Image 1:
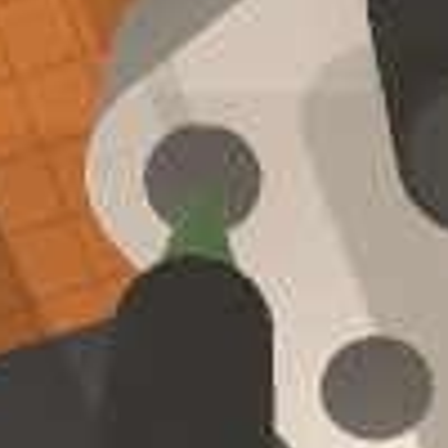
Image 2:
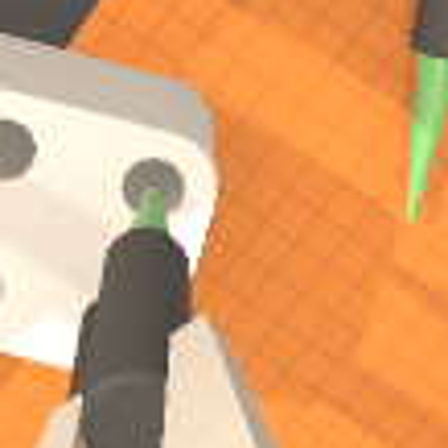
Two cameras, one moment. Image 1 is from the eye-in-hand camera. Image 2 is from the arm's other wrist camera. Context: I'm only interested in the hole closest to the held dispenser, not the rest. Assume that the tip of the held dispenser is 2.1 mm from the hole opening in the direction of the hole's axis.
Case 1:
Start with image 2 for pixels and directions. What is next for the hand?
It's lined up and straight, so guide it straight in.
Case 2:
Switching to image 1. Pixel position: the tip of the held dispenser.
x=203, y=189
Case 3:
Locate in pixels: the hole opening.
x=203, y=180
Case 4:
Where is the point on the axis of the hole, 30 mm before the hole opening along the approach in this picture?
x=196, y=275
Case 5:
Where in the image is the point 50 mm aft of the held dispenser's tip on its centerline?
x=190, y=367
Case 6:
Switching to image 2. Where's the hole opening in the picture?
x=153, y=188
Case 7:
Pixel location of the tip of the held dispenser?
x=152, y=190
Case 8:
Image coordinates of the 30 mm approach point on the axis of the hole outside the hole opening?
x=150, y=240
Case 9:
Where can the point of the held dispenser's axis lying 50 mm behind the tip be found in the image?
x=145, y=286
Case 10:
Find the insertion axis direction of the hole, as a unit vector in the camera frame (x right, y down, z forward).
[0.01, -0.43, 0.90]
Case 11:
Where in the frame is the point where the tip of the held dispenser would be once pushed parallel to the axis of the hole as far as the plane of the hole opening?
x=152, y=187
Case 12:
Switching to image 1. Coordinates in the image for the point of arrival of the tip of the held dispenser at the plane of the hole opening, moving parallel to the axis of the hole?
x=203, y=183
